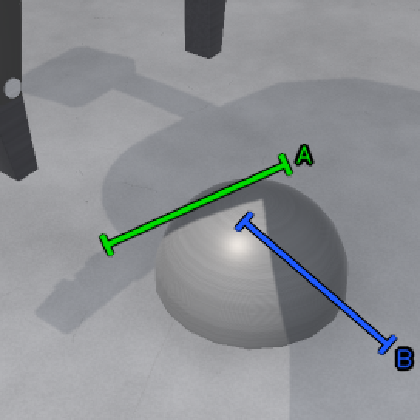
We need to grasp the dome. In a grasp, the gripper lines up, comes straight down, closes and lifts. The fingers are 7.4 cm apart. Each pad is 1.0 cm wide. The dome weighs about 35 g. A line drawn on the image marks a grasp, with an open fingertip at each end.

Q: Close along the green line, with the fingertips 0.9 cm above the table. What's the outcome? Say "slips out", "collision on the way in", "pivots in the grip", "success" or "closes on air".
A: slips out
